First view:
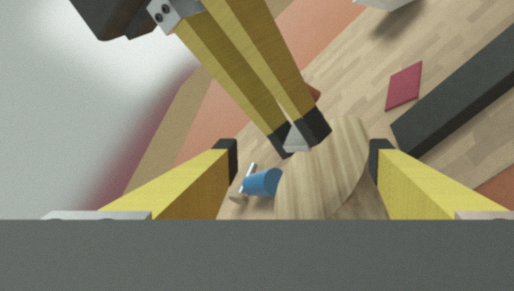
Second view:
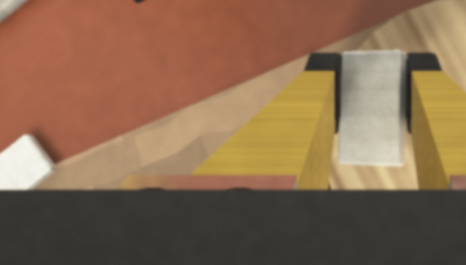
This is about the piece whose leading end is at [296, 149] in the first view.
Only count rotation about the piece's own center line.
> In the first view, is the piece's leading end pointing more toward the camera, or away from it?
toward

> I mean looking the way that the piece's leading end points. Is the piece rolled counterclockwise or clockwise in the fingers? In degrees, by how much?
counterclockwise, 23 degrees

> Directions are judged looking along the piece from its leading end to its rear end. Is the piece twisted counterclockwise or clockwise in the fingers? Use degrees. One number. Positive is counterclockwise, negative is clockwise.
-23
